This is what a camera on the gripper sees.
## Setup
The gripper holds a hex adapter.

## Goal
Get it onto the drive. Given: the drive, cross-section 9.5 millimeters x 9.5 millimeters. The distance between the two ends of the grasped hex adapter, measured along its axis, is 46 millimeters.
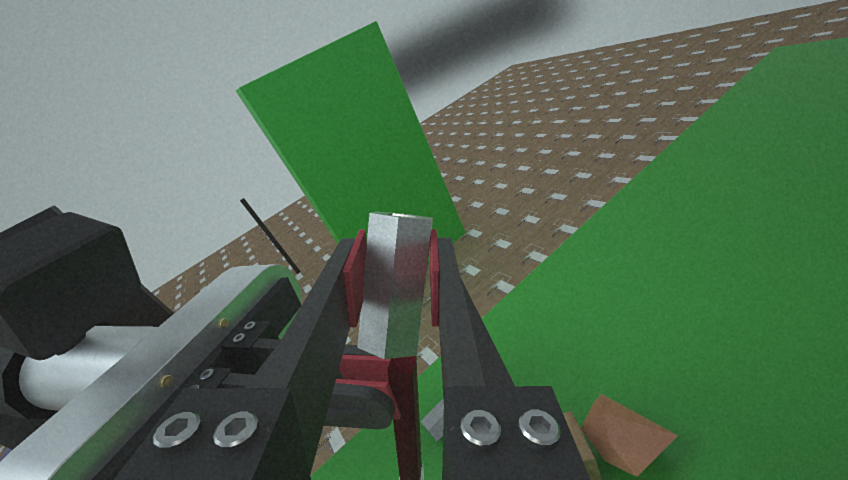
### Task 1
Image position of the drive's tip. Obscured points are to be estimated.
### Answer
(402, 362)
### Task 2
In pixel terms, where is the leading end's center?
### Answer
(389, 345)
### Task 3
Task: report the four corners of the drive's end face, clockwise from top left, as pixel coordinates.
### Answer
(392, 351), (416, 354), (412, 374), (386, 371)
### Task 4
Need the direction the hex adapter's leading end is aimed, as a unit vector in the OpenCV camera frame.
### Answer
[-0.11, 0.99, 0.12]
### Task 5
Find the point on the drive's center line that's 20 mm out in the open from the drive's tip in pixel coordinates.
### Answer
(398, 323)
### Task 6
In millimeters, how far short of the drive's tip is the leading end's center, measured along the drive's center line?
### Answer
10.8 mm
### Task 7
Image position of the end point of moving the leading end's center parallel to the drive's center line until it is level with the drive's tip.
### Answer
(391, 365)
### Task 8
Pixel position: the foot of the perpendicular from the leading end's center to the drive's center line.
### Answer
(400, 342)
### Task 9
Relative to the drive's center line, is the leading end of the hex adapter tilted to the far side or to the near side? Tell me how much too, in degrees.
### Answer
near side, 22°
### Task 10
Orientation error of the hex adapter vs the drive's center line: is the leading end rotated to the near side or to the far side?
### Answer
near side
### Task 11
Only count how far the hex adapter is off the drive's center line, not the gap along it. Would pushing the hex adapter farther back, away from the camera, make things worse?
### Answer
No
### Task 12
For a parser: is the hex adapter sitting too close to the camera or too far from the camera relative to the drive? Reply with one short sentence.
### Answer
It is too close to the camera.
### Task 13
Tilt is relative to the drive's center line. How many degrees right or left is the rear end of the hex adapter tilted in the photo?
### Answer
11° right.
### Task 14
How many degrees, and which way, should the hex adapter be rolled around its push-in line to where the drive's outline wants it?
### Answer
4° clockwise.
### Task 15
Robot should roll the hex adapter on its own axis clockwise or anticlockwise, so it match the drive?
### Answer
clockwise
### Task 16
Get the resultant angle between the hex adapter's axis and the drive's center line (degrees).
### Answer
25°
